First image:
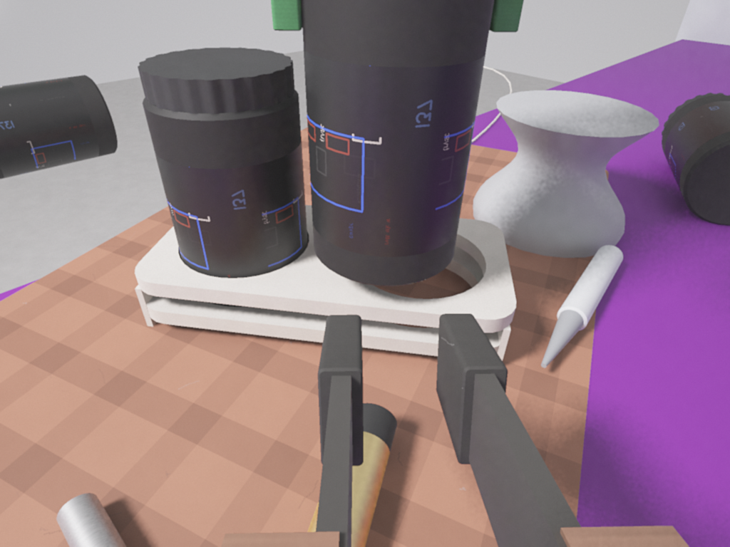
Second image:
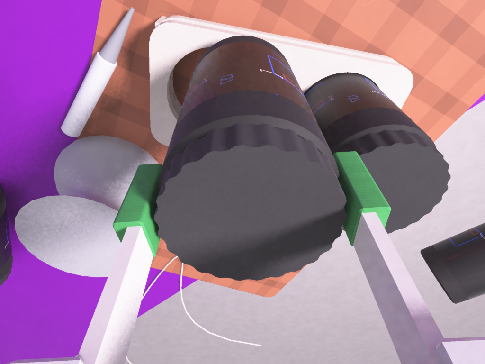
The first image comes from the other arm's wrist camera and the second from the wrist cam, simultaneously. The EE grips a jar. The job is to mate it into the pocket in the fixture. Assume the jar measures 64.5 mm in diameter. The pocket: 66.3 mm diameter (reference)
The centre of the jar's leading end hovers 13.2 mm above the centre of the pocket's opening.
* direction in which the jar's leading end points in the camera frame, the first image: [-0.02, 0.81, 0.59]
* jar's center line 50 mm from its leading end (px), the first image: (389, 141)
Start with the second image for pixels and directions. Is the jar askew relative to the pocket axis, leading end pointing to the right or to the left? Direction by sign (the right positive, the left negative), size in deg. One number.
0
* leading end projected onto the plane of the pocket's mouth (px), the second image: (242, 82)
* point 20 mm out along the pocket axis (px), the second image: (213, 110)
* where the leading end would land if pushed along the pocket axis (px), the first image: (382, 269)
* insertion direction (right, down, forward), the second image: [-0.02, -0.62, 0.78]
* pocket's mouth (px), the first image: (418, 257)
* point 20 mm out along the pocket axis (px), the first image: (422, 222)
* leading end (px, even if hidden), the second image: (242, 89)
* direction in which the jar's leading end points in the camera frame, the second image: [-0.02, -0.62, 0.78]
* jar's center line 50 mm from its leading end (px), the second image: (244, 127)
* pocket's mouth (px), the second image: (215, 98)
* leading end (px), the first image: (383, 246)
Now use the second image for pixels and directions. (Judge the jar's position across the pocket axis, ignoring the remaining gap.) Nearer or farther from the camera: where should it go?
farther
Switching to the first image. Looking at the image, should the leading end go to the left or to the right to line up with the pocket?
right
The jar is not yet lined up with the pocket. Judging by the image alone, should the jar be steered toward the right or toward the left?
Toward the right
